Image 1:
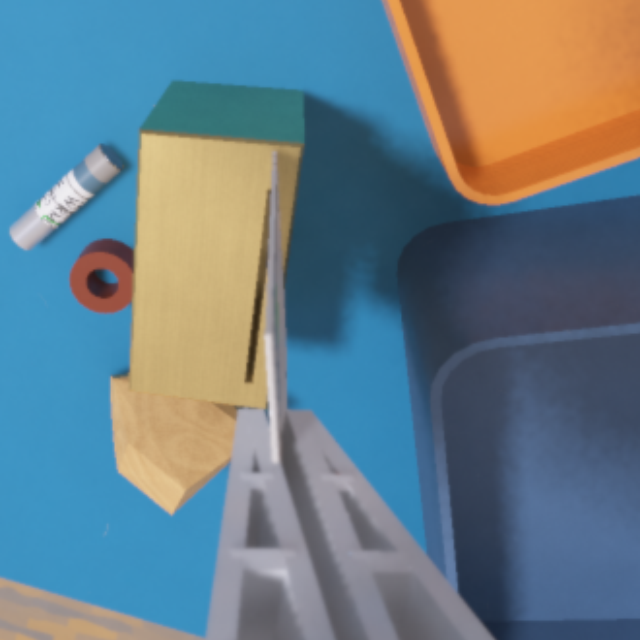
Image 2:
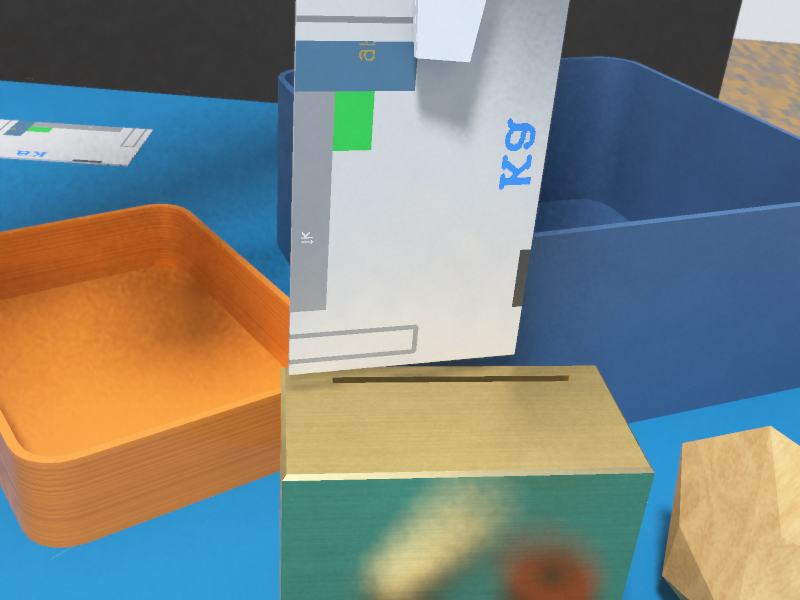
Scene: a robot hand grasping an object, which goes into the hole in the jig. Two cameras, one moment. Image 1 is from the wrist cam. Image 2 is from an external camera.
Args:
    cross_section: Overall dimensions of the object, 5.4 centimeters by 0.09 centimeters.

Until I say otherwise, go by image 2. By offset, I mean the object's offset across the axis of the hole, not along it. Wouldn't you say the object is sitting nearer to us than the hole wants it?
No
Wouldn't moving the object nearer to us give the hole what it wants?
Yes
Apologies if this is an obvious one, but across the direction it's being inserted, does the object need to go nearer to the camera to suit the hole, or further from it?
nearer
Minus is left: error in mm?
-11 mm
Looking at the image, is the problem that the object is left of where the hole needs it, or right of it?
It's left of it.
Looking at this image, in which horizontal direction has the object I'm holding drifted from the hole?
To the left.
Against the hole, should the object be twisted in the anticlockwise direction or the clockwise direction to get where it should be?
clockwise
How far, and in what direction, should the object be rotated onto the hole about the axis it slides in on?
9.4 degrees clockwise
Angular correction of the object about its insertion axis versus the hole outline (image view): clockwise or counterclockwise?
clockwise
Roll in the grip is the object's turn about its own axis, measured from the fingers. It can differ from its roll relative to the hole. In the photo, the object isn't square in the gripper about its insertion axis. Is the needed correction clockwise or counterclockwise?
Clockwise
